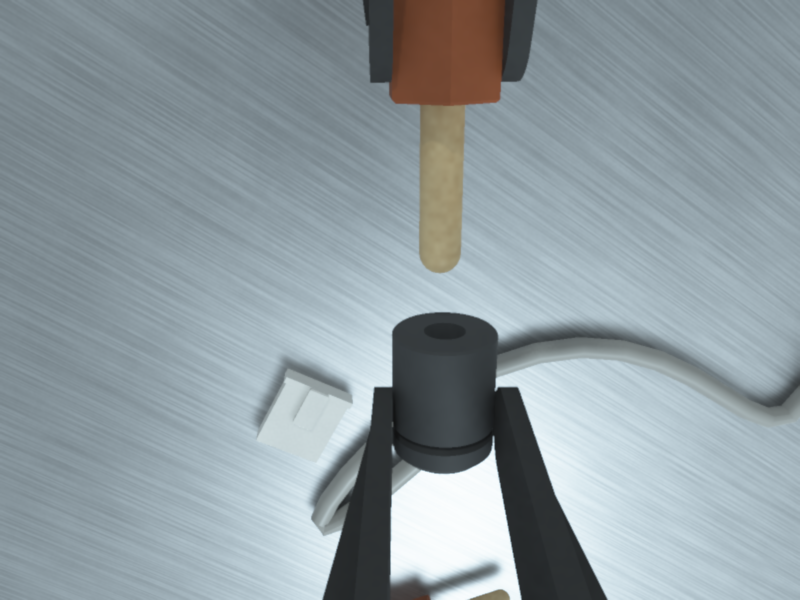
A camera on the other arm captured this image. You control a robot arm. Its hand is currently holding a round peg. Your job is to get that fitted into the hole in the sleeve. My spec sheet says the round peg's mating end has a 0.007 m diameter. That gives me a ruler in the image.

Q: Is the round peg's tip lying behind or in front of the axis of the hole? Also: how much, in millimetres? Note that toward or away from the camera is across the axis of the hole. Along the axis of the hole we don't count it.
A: 1.2 mm behind

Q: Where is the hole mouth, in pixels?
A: (444, 330)

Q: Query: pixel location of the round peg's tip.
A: (439, 271)

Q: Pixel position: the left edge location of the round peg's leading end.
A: (430, 271)

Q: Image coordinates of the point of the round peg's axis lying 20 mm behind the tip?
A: (441, 151)

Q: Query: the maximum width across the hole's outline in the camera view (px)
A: 42

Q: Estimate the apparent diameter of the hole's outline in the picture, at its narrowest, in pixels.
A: 17

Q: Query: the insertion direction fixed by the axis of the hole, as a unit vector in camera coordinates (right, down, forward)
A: [0.00, 0.93, 0.36]

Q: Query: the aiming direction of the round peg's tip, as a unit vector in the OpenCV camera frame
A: [0.00, 0.93, 0.36]

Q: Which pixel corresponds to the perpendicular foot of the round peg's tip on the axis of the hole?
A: (446, 274)

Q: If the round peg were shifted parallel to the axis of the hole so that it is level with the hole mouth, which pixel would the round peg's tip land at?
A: (438, 327)
